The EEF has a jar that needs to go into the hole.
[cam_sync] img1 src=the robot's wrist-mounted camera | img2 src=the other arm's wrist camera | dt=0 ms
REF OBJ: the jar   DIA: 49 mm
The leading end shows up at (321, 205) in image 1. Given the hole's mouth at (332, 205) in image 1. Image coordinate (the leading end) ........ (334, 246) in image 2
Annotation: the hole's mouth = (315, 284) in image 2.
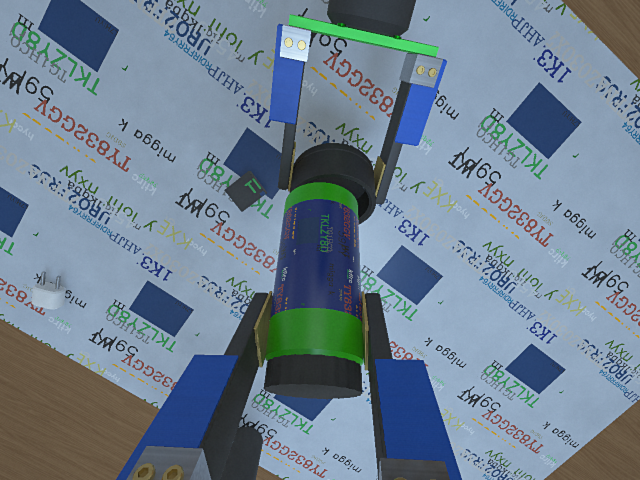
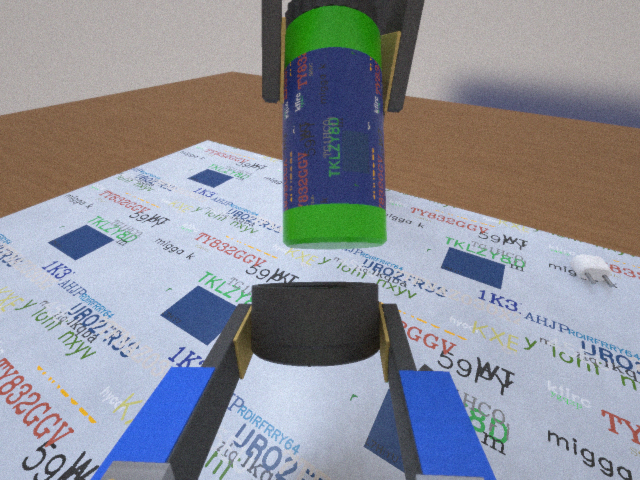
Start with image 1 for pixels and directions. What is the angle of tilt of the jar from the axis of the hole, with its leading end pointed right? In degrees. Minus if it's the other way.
0.0

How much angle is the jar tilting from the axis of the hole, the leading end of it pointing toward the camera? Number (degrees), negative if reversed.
0.0

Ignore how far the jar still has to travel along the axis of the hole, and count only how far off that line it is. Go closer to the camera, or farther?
Farther.

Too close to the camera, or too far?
Too close.
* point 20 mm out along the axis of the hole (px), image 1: (331, 226)
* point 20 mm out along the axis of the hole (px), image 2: (314, 247)
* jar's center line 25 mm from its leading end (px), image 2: (333, 194)
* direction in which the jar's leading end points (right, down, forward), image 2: [0.01, 1.00, -0.09]
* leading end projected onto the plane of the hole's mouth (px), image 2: (335, 286)
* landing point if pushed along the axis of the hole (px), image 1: (322, 185)

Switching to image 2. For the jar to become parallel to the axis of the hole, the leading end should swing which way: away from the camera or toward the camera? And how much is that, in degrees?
0.0 degrees
